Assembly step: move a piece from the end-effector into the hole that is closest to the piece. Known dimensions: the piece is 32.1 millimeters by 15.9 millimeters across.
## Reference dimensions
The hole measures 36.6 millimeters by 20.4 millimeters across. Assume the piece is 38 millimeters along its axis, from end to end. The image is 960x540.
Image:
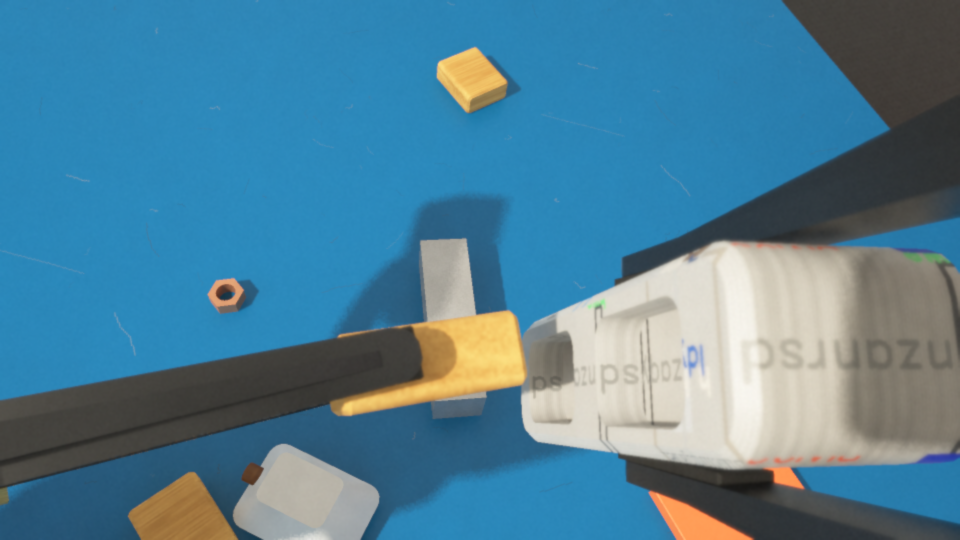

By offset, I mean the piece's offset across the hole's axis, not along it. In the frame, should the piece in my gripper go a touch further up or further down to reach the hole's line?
down
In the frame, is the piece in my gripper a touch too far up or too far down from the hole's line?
up
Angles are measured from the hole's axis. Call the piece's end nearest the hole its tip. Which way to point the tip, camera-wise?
Toward the camera.
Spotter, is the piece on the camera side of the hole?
Yes
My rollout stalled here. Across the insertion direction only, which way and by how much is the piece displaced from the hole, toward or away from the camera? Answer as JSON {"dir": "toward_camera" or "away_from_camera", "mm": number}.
{"dir": "toward_camera", "mm": 3.9}
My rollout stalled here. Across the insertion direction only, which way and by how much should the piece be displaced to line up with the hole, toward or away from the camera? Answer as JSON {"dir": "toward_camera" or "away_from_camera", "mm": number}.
{"dir": "away_from_camera", "mm": 3.9}
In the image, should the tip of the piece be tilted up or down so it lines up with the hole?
down
